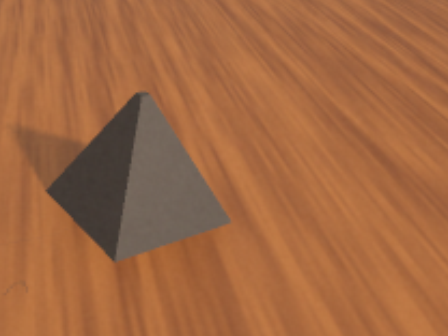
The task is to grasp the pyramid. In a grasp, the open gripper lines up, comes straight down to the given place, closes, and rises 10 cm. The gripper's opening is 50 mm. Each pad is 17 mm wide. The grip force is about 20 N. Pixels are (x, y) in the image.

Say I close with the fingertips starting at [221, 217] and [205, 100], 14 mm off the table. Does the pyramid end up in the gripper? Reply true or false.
false
